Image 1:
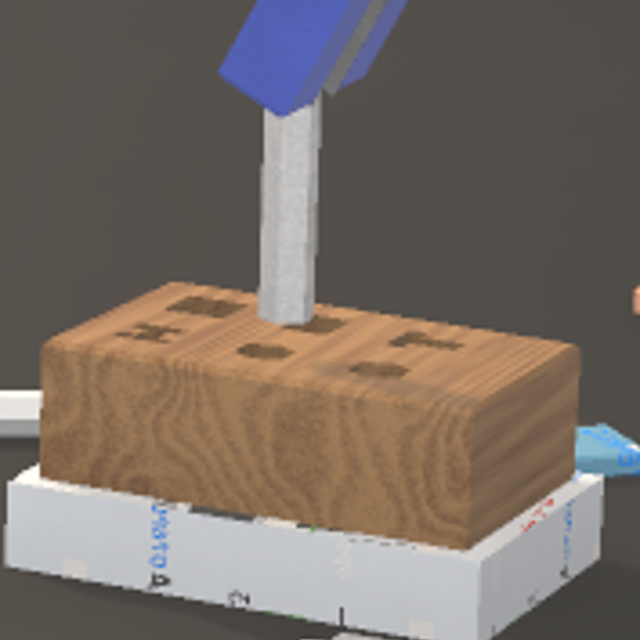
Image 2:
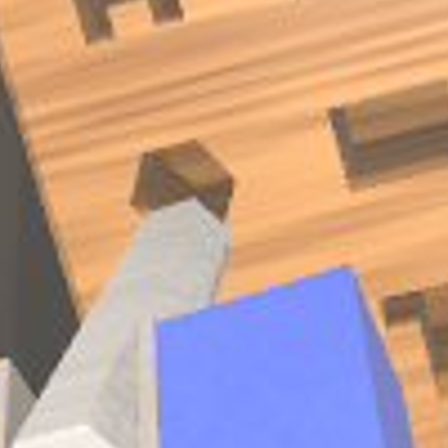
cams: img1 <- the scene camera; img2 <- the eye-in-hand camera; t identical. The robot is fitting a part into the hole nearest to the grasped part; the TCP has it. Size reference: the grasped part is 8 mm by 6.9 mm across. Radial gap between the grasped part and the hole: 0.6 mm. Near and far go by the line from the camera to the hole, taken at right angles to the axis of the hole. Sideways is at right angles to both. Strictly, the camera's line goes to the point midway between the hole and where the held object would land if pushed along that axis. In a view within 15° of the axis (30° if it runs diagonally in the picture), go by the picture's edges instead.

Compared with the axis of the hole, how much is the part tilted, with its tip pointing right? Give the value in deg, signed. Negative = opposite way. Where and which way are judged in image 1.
0
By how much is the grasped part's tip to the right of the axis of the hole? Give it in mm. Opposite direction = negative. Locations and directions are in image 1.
2.9
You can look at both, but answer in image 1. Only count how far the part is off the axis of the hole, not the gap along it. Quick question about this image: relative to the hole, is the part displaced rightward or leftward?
It's displaced rightward.
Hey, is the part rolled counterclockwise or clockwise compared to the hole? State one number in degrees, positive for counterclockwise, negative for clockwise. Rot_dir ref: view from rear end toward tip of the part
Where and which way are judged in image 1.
4
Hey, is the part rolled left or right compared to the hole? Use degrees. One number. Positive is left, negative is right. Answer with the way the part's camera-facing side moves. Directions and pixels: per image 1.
-4
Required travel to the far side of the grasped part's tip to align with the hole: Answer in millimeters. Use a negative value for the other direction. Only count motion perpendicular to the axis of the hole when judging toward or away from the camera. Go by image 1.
1.3
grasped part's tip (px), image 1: (286, 317)
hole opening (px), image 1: (265, 351)
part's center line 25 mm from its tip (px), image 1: (291, 146)
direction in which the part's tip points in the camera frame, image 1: [-0.08, 0.93, 0.36]
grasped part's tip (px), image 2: (184, 245)
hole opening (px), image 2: (182, 192)
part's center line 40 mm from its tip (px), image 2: (95, 442)
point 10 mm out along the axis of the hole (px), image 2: (166, 223)
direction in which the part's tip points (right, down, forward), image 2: [0.18, -0.20, 0.96]
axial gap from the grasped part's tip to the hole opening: 5.5 mm
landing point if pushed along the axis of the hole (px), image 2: (193, 227)
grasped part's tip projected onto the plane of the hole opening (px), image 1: (284, 354)
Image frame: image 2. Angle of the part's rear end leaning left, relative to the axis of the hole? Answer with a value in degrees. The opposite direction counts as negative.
0
